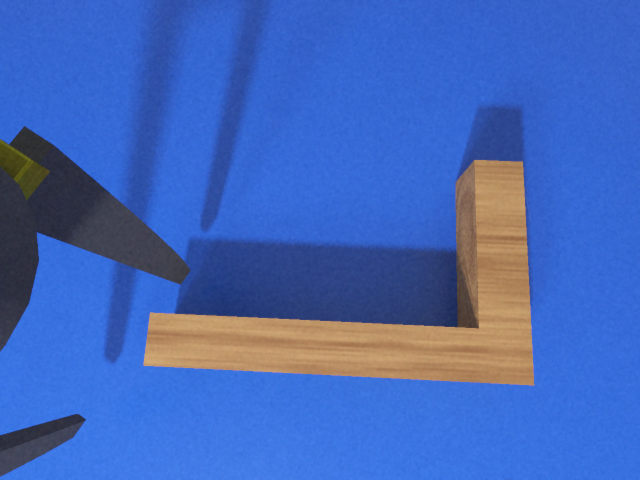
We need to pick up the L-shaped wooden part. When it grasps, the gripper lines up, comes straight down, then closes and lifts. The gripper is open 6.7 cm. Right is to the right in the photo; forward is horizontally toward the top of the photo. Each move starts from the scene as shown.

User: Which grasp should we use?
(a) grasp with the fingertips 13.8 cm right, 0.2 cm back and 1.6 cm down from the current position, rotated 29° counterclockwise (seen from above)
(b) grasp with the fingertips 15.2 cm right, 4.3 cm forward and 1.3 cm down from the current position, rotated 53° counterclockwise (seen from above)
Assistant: (a)

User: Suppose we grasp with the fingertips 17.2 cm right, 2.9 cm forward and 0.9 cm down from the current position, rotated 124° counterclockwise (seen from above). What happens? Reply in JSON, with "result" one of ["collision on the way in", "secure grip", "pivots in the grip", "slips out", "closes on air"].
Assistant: {"result": "secure grip"}

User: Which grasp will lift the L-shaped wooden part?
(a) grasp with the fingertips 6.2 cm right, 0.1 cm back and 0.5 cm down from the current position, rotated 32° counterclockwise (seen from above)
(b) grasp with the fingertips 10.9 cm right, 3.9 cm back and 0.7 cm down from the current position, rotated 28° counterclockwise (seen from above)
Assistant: (a)
